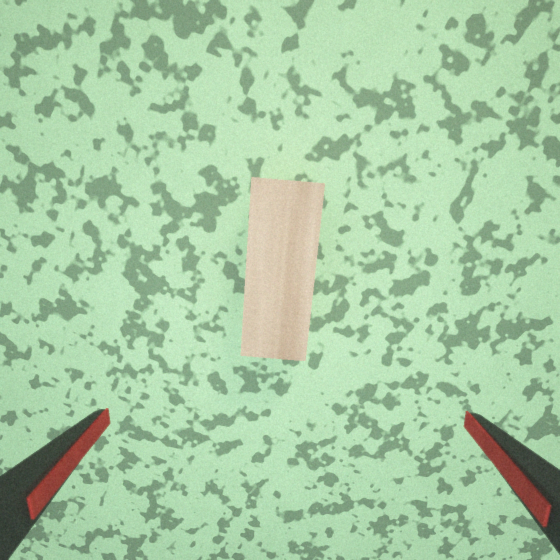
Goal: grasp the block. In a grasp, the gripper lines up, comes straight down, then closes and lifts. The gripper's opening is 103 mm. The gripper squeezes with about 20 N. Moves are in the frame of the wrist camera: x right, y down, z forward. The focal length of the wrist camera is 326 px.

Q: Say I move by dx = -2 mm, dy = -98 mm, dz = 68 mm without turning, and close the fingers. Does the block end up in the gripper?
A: No

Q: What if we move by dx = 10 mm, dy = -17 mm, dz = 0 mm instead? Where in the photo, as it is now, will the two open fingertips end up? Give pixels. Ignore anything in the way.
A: [143, 358] and [498, 360]

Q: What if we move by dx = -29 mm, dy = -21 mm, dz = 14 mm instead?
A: [44, 336] and [353, 337]
